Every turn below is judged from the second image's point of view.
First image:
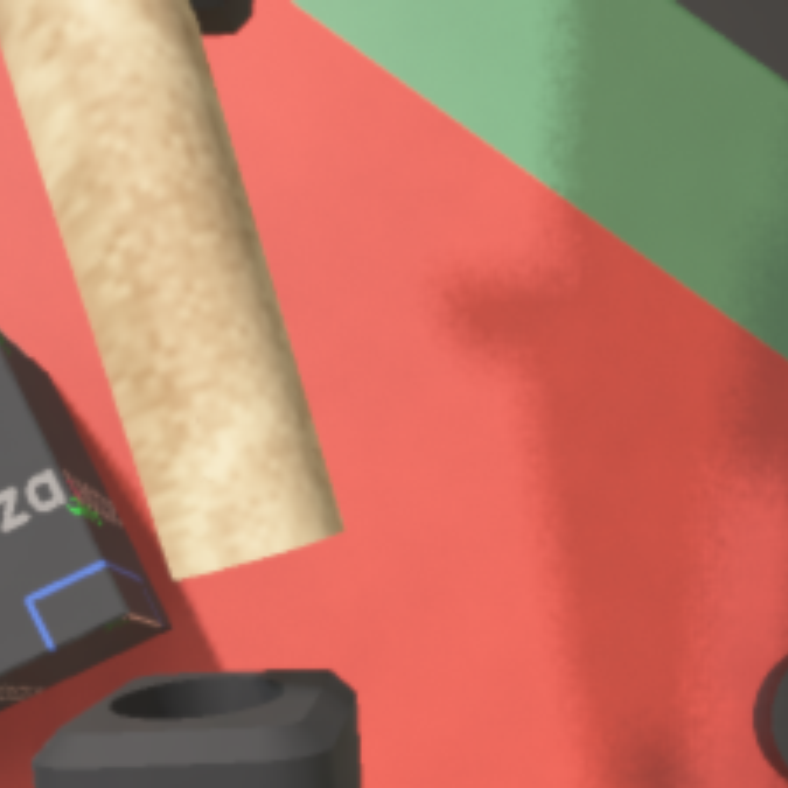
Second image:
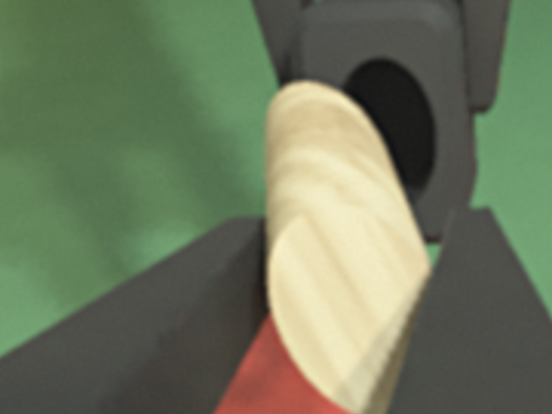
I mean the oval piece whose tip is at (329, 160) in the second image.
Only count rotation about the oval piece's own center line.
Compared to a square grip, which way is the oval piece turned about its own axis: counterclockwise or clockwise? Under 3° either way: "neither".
counterclockwise
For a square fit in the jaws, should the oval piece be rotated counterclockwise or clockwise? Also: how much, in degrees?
clockwise, 23°
